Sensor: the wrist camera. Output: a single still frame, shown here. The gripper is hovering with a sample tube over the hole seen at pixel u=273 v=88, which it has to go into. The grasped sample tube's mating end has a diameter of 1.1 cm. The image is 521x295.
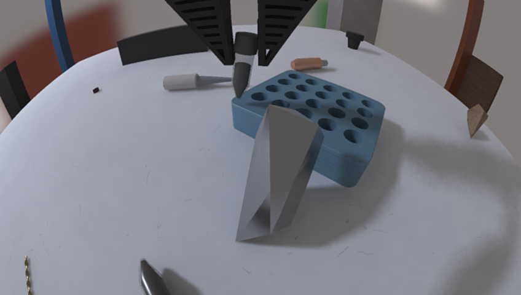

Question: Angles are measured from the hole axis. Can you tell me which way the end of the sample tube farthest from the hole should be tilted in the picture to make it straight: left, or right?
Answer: Left
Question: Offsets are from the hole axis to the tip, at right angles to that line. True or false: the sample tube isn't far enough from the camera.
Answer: True
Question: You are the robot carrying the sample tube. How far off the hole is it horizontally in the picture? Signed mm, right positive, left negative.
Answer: -24.1 mm
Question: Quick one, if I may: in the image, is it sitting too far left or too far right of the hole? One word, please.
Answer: left
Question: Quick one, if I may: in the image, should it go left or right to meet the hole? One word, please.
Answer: right
